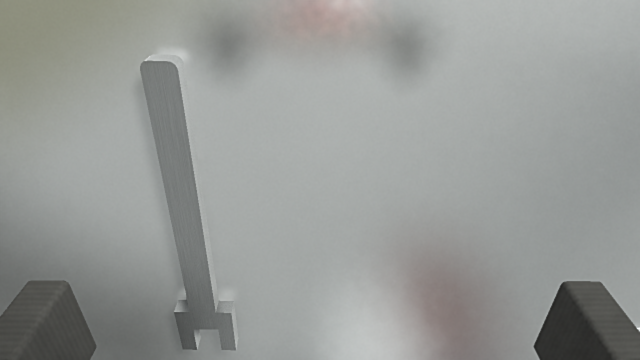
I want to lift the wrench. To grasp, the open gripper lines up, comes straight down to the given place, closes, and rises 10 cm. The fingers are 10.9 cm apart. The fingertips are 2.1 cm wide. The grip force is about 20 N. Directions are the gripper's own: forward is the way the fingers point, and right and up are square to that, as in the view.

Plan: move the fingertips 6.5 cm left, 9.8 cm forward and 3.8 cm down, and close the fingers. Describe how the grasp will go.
It's held firmly, and lifts cleanly.

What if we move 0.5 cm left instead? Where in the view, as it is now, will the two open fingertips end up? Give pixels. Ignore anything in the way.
[64, 315] and [524, 315]
